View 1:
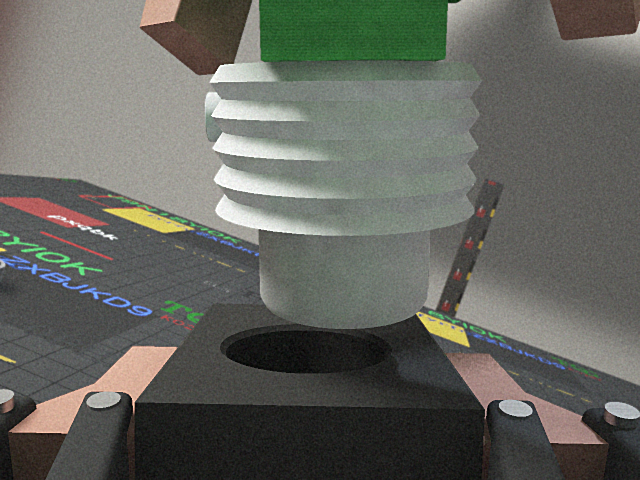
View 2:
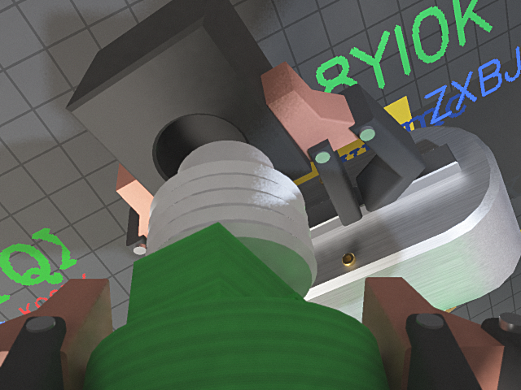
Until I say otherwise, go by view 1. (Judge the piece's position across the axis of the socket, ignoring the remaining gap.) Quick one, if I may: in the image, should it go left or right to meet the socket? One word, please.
left

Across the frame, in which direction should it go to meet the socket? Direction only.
left

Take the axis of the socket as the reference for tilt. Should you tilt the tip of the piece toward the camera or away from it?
toward

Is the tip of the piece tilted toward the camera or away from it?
away

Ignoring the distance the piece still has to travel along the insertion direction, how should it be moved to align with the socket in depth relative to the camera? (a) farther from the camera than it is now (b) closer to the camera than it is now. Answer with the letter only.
a

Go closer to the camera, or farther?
Farther.
